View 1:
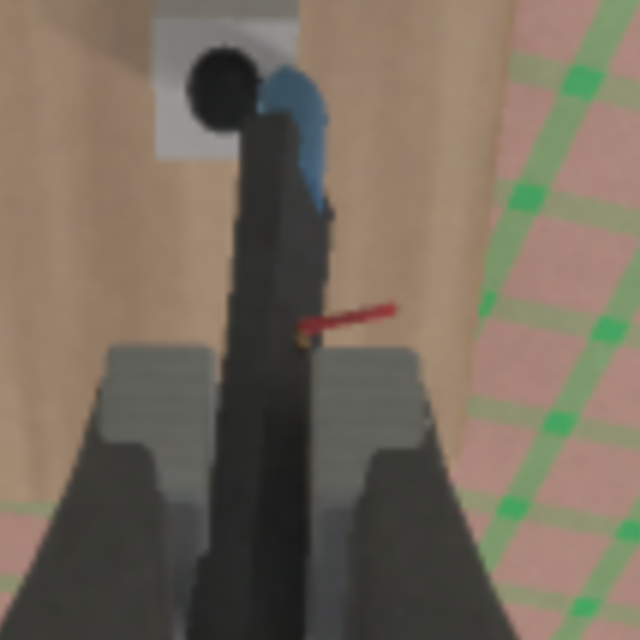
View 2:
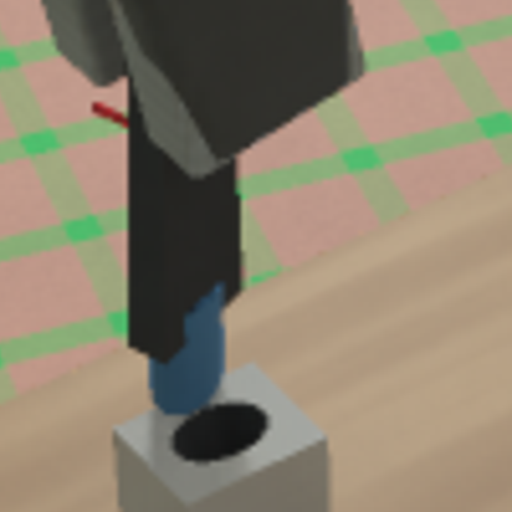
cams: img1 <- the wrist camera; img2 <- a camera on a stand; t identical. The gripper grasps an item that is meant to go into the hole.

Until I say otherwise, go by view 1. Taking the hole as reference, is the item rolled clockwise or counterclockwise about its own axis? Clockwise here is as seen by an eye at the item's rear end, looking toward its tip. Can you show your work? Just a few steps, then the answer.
Across its tip, its midline runs from [268, 105] to [319, 93]
Matched to the hole, that would run from [267, 97] to [321, 100]
So it's rolled about 20° counterclockwise
So: counterclockwise

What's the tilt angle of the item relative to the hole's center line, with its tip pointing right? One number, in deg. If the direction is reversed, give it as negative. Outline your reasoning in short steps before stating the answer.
Tip at [294, 99]
30 mm back along its center line: [269, 400]
If it were straight, that would be at [293, 397]
The difference has a component of 23.4 px left
At about 16.19 px/mm, that's 23.4 / 16.19 = 1.4 mm
Its rear end leans asin(1.4 / 30) = 3° that way, so its tip points right
So: 3

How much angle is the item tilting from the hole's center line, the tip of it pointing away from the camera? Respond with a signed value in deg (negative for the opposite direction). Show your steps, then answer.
Tip at [294, 99]
30 mm back along its center line: [269, 400]
If it were straight, that would be at [293, 397]
The difference has a component of 4.5 px away from the camera
At about 11.28 px/mm, that's 4.5 / 11.28 = 0.4 mm
Its rear end leans asin(0.4 / 30) = 1° that way, so its tip points towards the camera
So: -1

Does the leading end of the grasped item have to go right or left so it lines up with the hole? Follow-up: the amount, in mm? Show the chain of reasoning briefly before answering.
Tip at [294, 99], hole at [224, 91]
Gap along the axis ≈ 0.2 mm
Pushed straight in, it lands at [294, 97]
Its miss has a component of 69.5 px right
Scale that way ≈ 13.87 px/mm
Offset = 69.5 / 13.87 = 5.0 mm
So: 5.0 mm left

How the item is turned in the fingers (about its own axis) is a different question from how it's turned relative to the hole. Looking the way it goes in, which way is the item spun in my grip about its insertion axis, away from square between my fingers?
Counterclockwise

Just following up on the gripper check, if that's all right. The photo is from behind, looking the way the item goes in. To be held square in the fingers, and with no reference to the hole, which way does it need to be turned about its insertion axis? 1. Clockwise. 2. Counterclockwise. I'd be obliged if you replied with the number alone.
1
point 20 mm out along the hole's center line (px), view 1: [216, 279]
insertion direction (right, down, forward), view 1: [0.00, -0.71, 0.71]
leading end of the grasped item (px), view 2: [187, 390]
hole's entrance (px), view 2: [220, 432]
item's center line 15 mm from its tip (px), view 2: [184, 243]
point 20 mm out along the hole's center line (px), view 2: [207, 227]
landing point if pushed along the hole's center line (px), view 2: [187, 393]
